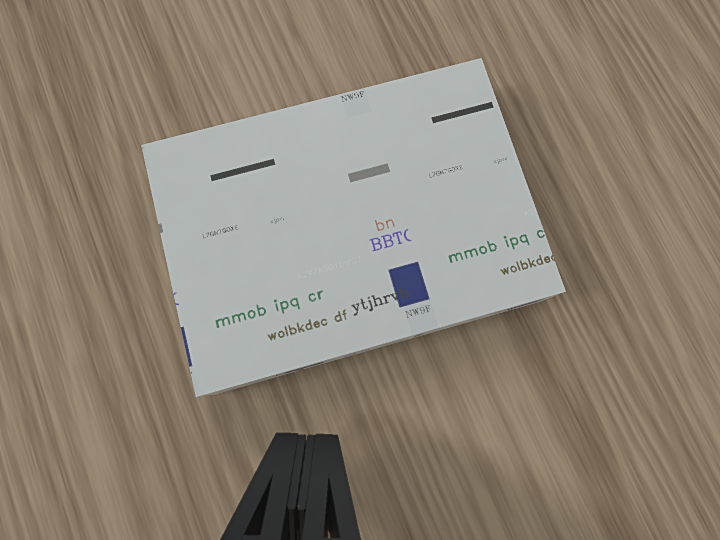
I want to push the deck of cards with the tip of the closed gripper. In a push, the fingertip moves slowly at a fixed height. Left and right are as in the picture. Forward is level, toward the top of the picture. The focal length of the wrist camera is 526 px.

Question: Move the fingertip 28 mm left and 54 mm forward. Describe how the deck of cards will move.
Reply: It slides, and turns clockwise by about 45° (seen from above).
